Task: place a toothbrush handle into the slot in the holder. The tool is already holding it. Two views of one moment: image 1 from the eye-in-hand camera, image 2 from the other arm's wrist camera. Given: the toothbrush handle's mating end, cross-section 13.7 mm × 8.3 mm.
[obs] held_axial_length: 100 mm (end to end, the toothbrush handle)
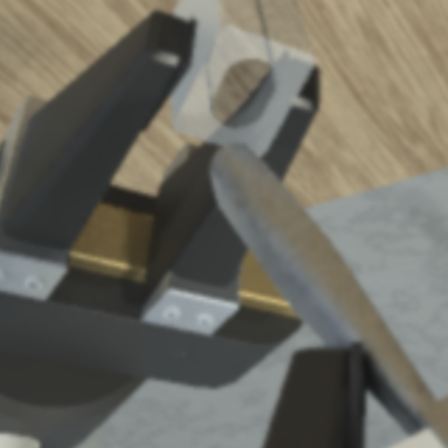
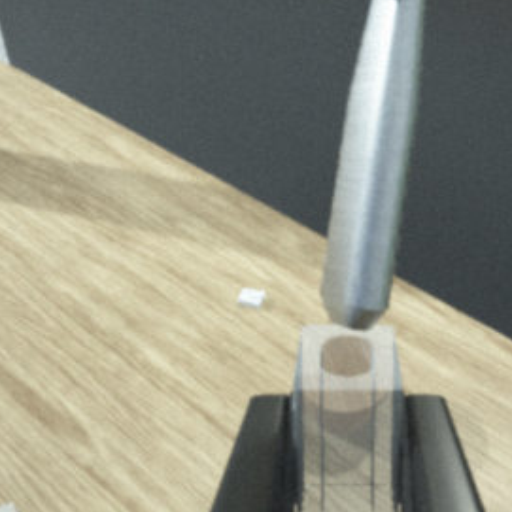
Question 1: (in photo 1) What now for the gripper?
Tilt the toothbrush handle's rear end 15° left and 8° away from the camera, pivoting on its leading end. Roll it 34° clockwise, as seen from its rear end. Move the toothbrush handle 4.6 mm right and 8.2 mm toward the camera. Then guide it straight in.
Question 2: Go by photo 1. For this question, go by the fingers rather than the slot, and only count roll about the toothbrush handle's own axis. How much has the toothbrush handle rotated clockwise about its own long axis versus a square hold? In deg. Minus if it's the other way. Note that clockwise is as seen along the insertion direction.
-6
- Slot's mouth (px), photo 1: (244, 93)
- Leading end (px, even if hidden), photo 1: (229, 169)
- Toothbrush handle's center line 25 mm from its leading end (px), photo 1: (281, 235)
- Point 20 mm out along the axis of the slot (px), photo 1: (255, 158)
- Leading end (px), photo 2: (349, 324)
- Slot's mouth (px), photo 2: (347, 354)
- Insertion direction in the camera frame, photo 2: [0.00, 0.96, 0.27]
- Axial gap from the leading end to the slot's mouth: 10.6 mm
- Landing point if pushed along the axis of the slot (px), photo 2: (349, 382)
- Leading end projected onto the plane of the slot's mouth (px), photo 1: (224, 135)
